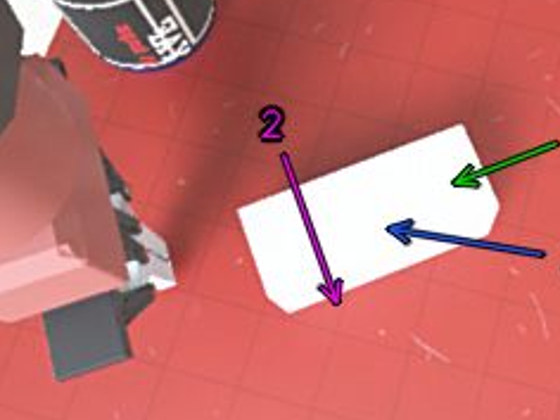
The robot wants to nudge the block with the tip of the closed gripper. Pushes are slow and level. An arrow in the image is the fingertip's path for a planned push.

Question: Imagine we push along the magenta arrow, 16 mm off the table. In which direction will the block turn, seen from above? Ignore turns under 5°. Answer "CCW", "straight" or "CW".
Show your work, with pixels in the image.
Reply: The push goes from (283, 155) to (336, 302).
In the image, it goes mostly down.
The center of mass is at (371, 222).
The push's line passes left of the center of mass.
Pushing down, left of the center of mass, turns it counterclockwise.
Answer: CCW
